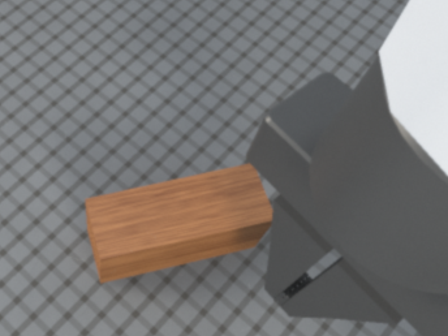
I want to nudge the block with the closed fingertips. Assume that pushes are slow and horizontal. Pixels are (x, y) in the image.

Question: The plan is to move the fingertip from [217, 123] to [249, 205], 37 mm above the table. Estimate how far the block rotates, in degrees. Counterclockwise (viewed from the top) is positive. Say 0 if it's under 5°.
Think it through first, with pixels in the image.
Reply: In the image, it goes mostly down.
The center of mass is at [174, 224]. Projected to the push's height, it's at [178, 214].
The push's line passes right of the center of mass.
Pushing down, right of the center of mass, turns it clockwise.
Answer: -30
